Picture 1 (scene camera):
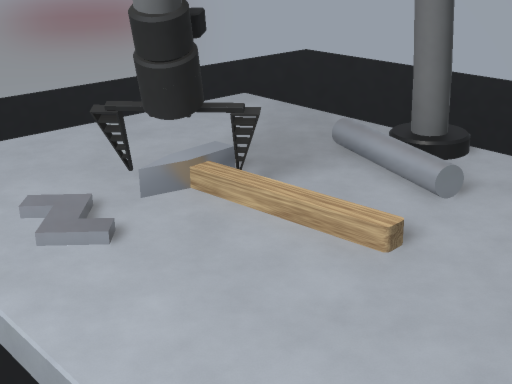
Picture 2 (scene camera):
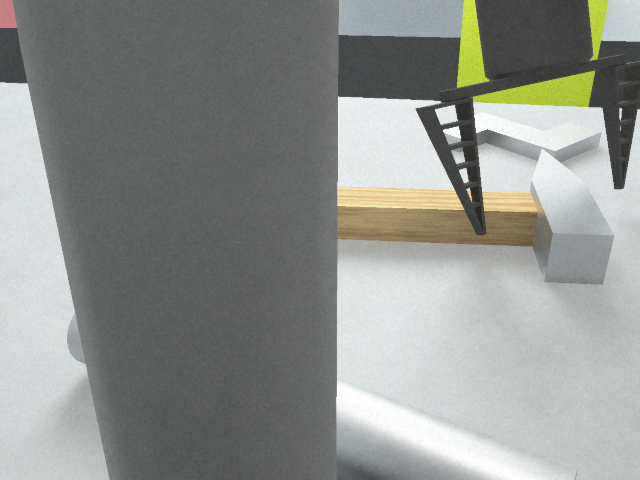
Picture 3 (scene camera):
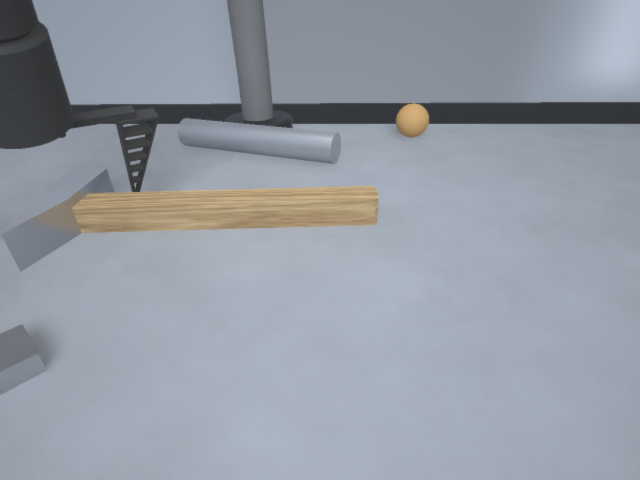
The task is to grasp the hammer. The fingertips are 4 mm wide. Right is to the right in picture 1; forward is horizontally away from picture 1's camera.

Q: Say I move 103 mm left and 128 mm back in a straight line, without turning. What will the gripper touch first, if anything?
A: The hammer
